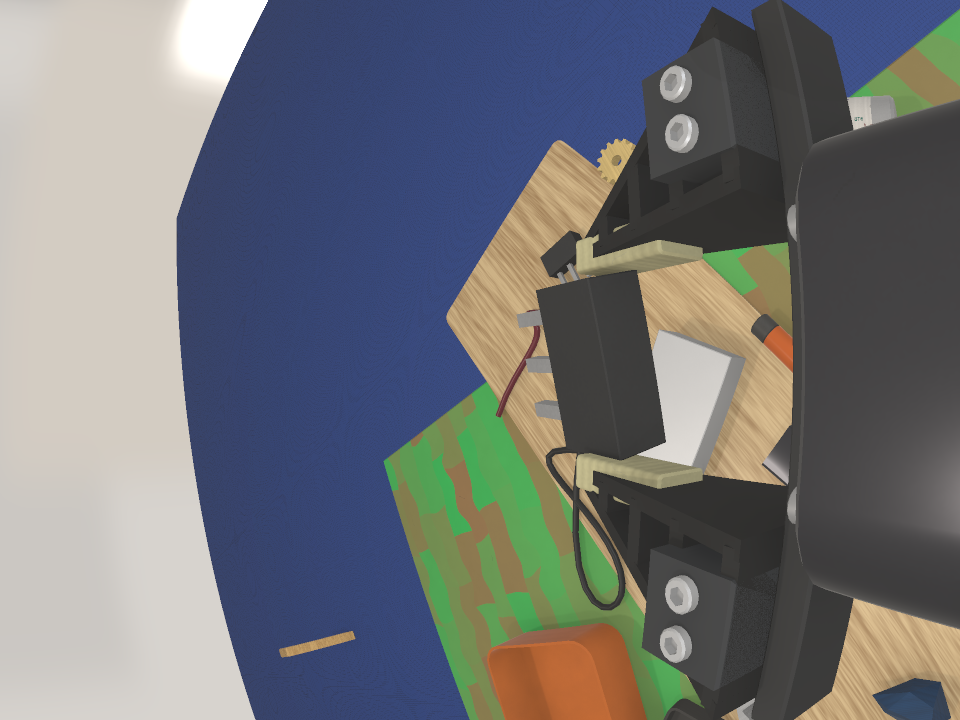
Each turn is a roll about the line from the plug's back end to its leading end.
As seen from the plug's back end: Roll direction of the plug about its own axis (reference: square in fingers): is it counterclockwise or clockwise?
counterclockwise
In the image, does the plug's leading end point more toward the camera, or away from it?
away
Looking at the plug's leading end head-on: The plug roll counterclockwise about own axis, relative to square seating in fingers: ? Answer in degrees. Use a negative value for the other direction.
-13
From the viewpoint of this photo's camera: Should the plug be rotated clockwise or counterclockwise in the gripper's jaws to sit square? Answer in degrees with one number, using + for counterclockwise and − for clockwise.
-13
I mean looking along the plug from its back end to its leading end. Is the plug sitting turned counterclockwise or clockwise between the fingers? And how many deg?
13° counterclockwise
